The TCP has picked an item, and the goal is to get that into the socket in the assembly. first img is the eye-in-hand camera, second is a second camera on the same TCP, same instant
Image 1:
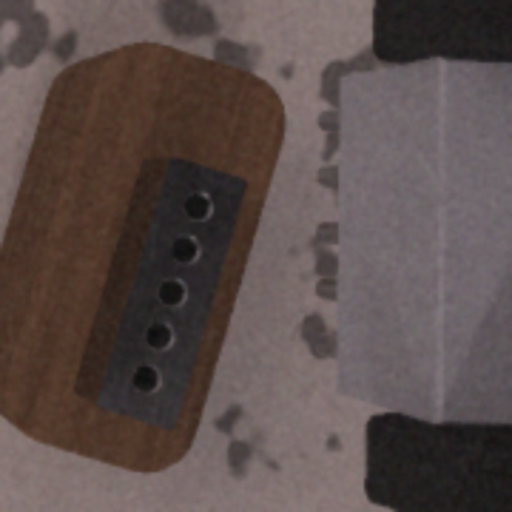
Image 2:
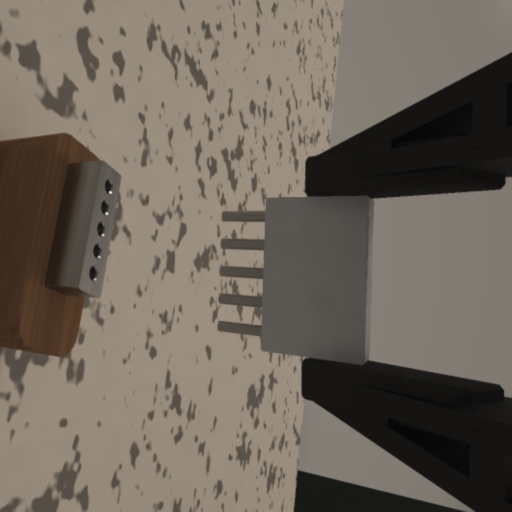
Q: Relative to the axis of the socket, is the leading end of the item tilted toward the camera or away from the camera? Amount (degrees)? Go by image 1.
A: Away, 1 deg
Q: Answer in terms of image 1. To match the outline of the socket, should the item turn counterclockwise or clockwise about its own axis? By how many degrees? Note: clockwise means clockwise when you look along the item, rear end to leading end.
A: Clockwise, 15 deg
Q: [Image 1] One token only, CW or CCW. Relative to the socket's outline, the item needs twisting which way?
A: CW
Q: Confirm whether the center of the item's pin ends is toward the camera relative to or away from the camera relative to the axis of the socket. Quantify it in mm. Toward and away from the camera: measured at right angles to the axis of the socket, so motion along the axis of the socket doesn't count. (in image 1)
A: Away, 2.6 mm
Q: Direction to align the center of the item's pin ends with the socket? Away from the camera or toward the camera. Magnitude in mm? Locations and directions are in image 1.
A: Toward, 2.6 mm
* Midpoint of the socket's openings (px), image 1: (172, 292)
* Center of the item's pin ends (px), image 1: (326, 232)
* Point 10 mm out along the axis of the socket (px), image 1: (207, 301)
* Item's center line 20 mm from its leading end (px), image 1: (453, 239)
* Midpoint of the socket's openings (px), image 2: (101, 229)
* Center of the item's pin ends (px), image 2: (221, 271)
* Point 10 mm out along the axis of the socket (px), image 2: (142, 229)
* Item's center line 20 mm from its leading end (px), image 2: (344, 278)
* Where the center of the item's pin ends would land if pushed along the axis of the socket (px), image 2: (91, 264)
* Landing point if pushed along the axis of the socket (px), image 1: (205, 223)
